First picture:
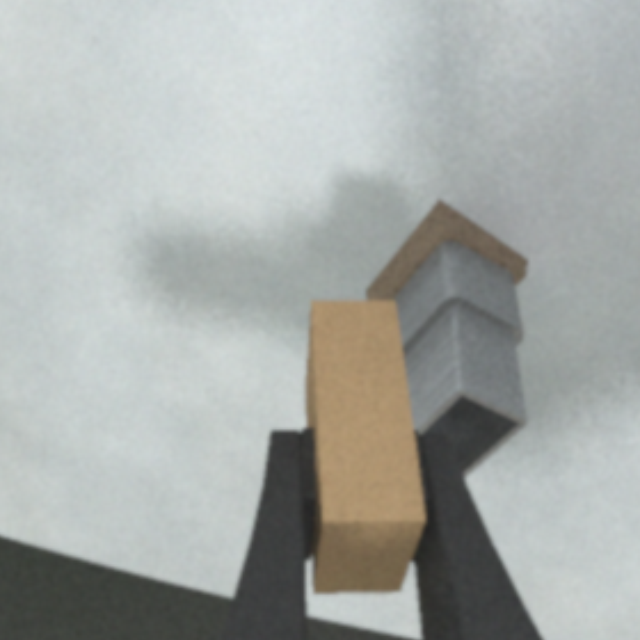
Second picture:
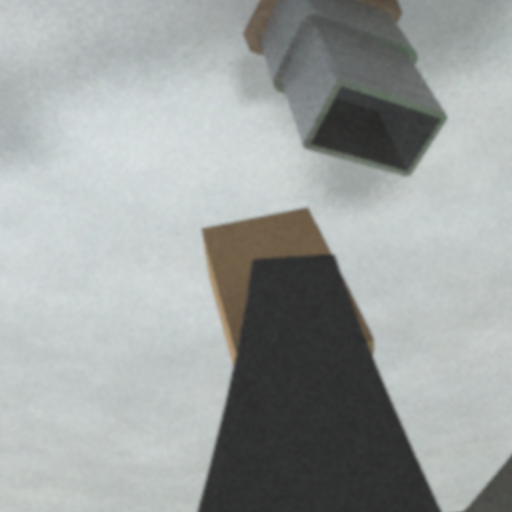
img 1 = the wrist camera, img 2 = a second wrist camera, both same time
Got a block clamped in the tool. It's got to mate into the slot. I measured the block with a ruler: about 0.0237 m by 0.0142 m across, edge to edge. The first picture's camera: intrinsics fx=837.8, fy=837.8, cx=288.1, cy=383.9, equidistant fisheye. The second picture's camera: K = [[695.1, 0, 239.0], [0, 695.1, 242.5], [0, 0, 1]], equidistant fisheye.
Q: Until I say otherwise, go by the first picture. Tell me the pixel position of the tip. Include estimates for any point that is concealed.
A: (347, 347)
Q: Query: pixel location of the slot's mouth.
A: (454, 443)
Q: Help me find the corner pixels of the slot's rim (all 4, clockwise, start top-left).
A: (392, 461), (461, 395), (520, 423), (448, 485)
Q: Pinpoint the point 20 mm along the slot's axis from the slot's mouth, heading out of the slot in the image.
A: (458, 523)
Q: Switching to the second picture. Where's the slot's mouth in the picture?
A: (376, 131)
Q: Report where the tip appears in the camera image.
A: (257, 243)
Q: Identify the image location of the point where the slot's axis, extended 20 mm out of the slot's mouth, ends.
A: (405, 193)
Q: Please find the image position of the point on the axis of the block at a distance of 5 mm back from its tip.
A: (262, 256)
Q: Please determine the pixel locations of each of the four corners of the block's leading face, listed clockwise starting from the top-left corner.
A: (200, 227), (308, 206), (310, 256), (209, 278)
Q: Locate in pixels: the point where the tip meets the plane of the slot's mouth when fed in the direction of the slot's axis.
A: (255, 234)
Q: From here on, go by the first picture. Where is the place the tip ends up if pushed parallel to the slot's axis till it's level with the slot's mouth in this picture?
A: (348, 336)
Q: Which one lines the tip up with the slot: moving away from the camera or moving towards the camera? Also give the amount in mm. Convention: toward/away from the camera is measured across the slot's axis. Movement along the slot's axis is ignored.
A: Away, 29.7 mm
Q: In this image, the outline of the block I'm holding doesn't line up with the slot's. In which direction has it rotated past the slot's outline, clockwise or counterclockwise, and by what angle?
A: Counterclockwise, 26°.
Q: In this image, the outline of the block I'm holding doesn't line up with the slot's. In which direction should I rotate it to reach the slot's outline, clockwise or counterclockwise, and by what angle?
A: Clockwise, 26°.
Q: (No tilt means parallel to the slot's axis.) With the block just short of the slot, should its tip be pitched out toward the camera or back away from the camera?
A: Back away from the camera
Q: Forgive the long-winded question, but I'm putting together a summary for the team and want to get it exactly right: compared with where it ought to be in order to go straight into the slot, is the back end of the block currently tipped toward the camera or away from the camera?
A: Away
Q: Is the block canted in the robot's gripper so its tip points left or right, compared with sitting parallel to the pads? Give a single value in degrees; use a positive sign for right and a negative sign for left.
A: -2
